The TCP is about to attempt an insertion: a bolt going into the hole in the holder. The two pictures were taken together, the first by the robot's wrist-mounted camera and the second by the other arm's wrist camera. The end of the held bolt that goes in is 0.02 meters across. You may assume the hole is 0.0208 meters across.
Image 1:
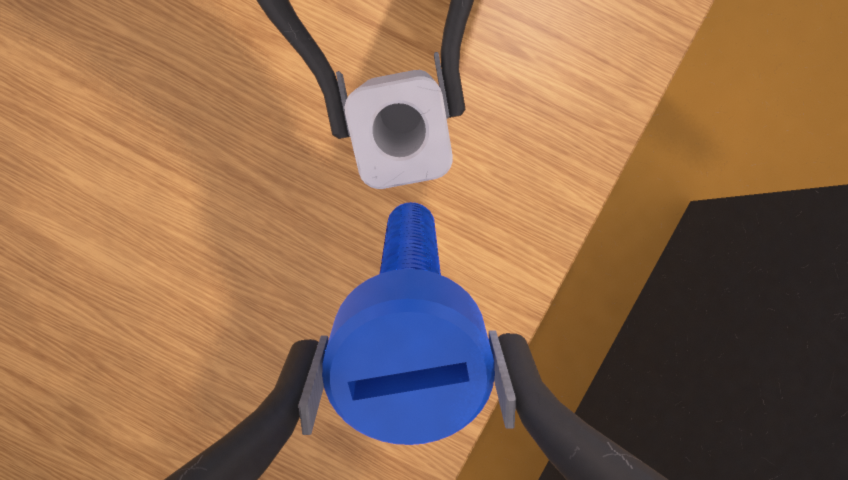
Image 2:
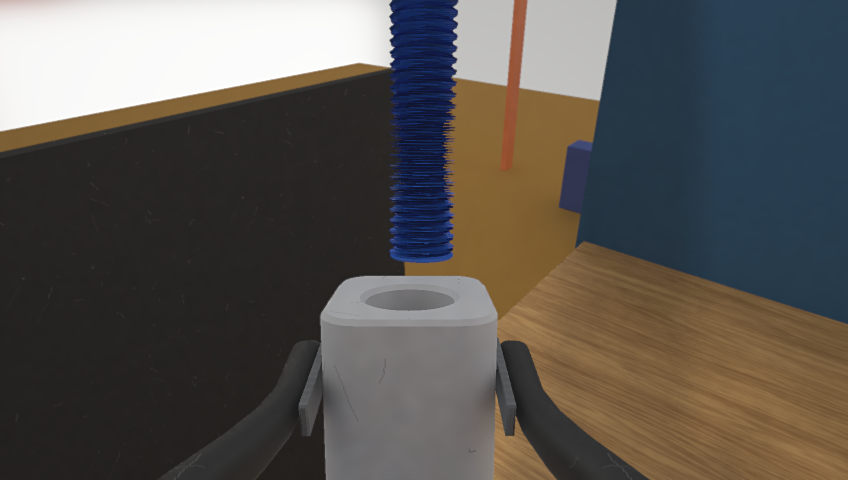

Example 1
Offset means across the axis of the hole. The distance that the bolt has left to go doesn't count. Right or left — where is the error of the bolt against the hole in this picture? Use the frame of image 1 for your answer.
Right

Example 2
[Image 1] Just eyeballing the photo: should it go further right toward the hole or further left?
It should go further left.

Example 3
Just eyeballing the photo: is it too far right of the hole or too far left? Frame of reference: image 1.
It's too far right.

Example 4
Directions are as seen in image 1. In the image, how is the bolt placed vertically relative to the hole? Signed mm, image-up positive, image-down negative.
-37.5 mm
